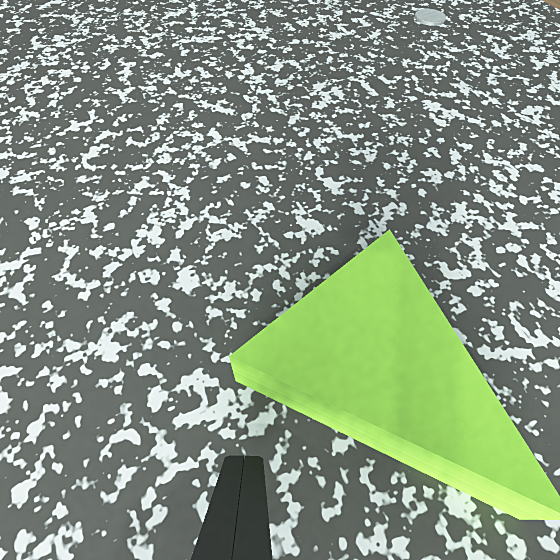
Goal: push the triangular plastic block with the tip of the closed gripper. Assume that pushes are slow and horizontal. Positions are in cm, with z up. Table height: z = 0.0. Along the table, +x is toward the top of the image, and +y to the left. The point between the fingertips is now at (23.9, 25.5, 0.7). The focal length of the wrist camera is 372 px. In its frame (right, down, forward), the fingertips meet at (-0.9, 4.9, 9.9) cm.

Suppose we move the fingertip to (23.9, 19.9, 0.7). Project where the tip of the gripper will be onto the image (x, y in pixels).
(453, 467)

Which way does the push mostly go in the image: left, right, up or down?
right

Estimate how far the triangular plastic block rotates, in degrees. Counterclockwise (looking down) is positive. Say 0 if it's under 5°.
8

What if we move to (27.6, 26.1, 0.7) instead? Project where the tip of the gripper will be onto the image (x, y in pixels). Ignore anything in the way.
(232, 336)

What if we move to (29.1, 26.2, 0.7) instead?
(231, 295)
